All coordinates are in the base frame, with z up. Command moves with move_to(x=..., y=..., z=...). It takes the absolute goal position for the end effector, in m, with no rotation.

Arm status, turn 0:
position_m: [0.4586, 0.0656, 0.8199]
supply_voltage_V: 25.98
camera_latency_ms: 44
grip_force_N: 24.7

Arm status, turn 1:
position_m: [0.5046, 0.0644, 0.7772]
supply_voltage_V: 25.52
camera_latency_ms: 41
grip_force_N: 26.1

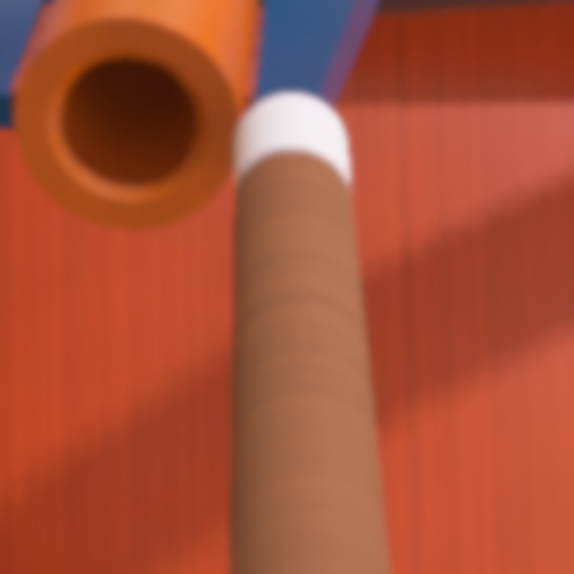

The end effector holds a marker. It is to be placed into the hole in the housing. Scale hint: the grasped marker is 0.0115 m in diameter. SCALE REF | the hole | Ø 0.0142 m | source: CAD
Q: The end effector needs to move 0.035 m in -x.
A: move_to(x=0.4696, y=0.0644, z=0.7772)
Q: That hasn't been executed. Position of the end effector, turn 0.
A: [0.4586, 0.0656, 0.8199]
